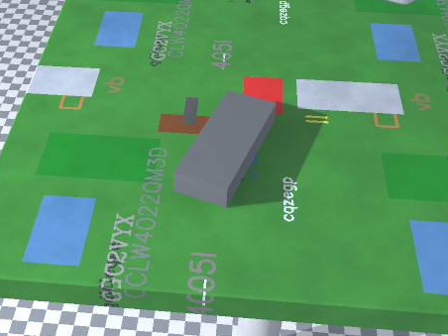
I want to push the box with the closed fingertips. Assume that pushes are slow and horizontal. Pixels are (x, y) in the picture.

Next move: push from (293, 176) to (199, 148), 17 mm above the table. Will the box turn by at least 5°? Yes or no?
Yes
